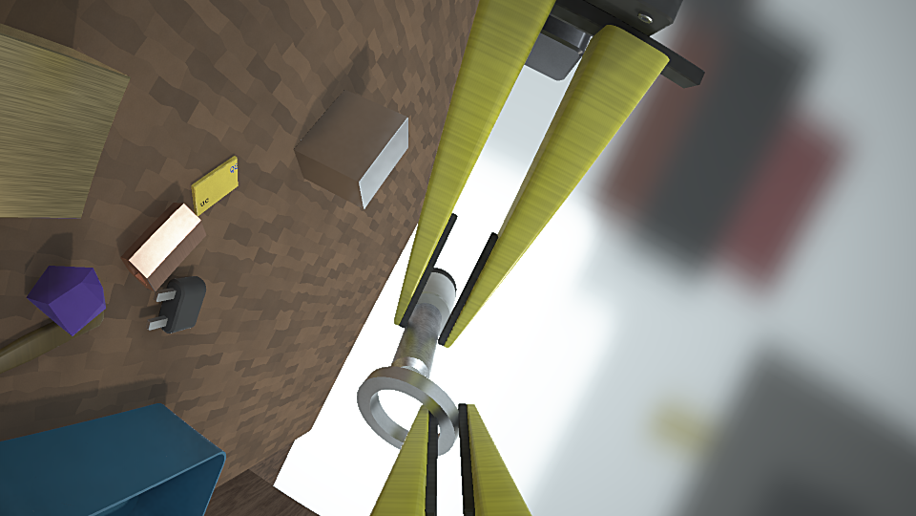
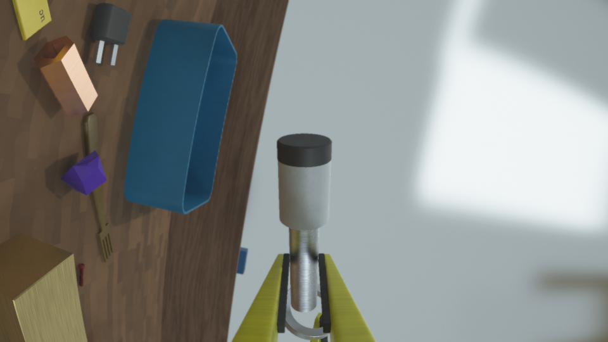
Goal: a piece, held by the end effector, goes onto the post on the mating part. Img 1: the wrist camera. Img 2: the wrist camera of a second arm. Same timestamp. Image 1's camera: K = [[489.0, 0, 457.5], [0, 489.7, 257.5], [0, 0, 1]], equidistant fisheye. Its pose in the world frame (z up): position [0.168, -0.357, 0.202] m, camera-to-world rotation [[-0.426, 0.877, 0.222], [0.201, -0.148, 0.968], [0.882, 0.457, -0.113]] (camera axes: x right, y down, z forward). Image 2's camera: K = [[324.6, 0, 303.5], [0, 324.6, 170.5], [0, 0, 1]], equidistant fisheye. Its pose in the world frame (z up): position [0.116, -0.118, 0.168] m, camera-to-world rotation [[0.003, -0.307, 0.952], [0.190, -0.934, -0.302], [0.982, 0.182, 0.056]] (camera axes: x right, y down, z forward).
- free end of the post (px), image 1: (408, 378)
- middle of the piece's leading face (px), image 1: (411, 407)
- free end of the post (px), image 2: (303, 306)
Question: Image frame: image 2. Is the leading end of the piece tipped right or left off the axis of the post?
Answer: right
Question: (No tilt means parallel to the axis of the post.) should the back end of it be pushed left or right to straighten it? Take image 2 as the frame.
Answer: right
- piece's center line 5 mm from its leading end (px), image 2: (309, 312)
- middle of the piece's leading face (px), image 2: (312, 308)
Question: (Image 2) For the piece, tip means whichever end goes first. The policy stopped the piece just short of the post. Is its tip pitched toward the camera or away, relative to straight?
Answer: Its tip is pitched toward the camera.
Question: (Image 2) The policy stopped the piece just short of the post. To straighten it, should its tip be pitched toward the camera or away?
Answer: Its tip should be pitched away from the camera.
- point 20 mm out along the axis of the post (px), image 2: (303, 332)
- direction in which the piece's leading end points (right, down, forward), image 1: [0.38, -0.45, 0.80]
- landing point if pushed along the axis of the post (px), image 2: (312, 299)
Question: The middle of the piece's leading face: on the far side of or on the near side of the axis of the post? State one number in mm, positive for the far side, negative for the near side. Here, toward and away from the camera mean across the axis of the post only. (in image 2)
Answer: 5.1
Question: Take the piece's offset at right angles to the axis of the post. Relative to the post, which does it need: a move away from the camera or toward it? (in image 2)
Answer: toward
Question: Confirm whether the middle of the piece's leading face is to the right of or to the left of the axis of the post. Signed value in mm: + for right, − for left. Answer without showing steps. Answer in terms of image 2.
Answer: 4.2
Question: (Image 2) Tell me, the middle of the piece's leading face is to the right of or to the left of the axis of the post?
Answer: right
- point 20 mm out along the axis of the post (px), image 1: (397, 415)
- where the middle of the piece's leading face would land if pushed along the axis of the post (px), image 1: (414, 396)
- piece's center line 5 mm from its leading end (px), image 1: (404, 419)
